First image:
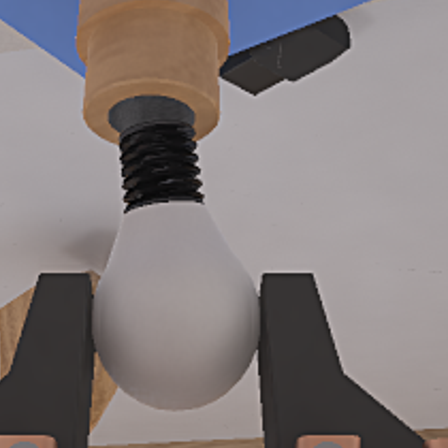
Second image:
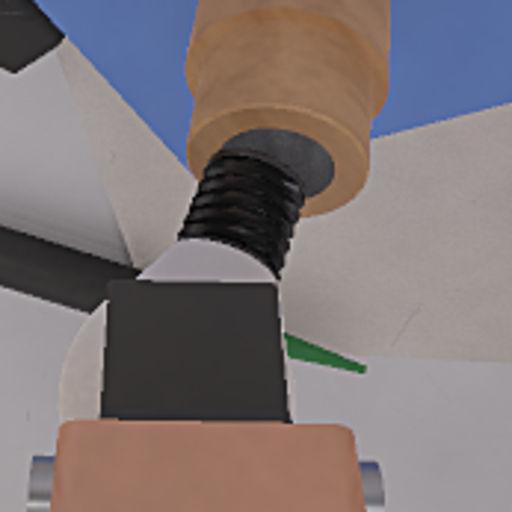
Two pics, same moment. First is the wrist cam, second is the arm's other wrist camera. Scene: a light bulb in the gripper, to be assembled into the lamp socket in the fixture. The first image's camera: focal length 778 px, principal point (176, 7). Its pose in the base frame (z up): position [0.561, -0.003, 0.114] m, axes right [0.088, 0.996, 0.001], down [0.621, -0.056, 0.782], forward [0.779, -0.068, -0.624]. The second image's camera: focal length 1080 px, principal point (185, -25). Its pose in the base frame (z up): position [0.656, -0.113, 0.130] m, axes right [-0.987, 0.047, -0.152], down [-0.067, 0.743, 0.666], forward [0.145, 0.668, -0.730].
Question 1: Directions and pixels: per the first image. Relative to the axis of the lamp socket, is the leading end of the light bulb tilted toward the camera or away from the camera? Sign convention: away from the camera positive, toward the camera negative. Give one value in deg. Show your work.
If it were straight, the light bulb would be seen about 61° from end-on
It's seen about 72° from end-on
Its back end leans 72 - 61 = 11° away from the camera, so its leading end points toward the camera
Final answer: -11
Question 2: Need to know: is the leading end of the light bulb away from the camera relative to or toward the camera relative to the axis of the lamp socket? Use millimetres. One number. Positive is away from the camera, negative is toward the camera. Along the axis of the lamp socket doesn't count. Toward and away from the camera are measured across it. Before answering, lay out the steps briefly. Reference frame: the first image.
The first image: leading end at (156, 132), lamp socket at (151, 118)
The second image: leading end at (257, 177), lamp socket at (275, 166)
Let g be the gap along the axis, d the offset away from the first image's camera, and s the offset to the right in the first image
s ≈ 0.8 mm
In the first image it looks 2.1 mm out along the axis: 0.86 g + 0.51 d = 2.1
In the second image it looks -1.9 mm across the axis (right is positive): -1.0 d - 0.06 s = -1.9
Solving: g = 1.3 mm, d = 1.9 mm
Final answer: 1.9
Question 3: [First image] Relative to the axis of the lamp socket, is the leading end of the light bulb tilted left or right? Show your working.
Leading end at (156, 132)
30 mm back along its center line: (179, 348)
If it were straight, that would be at (153, 341)
The difference has a component of 27.5 px right
At about 7.71 px/mm, that's 27.5 / 7.71 = 3.6 mm
Its back end leans asin(3.6 / 30) = 7° that way, so its leading end points left
Final answer: Left
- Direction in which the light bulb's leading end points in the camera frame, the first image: [-0.11, -0.88, 0.46]
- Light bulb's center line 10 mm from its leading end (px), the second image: (229, 254)
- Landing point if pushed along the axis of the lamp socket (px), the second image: (258, 167)
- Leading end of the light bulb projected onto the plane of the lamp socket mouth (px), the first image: (156, 124)
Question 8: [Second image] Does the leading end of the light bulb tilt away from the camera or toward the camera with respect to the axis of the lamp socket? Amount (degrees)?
6 deg toward
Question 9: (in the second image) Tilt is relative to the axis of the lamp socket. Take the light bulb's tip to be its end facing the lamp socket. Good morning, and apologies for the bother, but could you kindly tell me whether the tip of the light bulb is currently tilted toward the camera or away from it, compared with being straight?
Toward
